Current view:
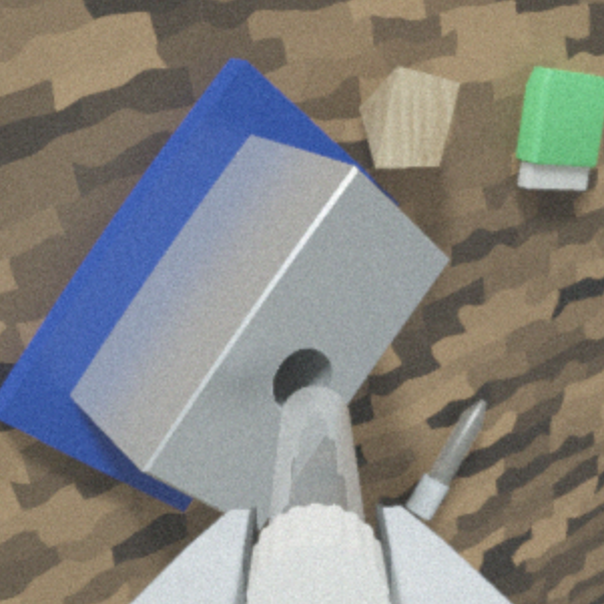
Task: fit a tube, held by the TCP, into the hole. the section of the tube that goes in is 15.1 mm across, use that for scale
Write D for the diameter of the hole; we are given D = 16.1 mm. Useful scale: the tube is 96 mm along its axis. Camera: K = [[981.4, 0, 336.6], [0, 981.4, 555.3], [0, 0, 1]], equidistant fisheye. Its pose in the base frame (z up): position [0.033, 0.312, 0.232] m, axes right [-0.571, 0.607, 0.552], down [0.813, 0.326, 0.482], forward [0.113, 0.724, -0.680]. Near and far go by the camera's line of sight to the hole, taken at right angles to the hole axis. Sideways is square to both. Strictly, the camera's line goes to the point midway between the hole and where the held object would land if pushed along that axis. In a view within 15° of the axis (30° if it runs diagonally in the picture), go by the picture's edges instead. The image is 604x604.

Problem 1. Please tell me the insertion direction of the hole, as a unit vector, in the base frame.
[0.00, 0.00, -1.00]

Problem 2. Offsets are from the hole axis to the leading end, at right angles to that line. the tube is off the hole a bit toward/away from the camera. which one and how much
toward, 1.6 mm

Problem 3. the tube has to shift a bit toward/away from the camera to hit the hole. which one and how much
away, 1.6 mm

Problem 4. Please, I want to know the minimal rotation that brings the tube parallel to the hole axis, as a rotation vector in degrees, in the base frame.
[-32, -12, 0]

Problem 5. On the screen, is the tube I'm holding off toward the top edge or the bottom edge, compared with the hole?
bottom

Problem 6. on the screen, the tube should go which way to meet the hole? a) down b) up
b

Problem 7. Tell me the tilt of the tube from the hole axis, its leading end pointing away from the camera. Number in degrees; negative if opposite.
32.4

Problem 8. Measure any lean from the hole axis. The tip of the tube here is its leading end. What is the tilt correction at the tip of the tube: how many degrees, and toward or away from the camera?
32.4° toward the camera
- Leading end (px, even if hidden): (315, 418)
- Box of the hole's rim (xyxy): [273, 349, 332, 413]
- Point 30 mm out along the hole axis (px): (379, 432)
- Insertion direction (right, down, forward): [-0.55, -0.48, 0.68]
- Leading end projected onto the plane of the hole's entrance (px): (286, 397)
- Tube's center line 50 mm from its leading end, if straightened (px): (460, 522)
